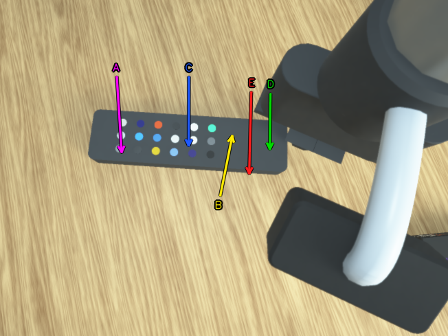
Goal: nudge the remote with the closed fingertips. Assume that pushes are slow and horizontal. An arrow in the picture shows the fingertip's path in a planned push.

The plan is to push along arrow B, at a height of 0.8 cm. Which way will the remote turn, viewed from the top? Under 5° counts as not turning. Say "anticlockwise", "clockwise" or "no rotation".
anticlockwise
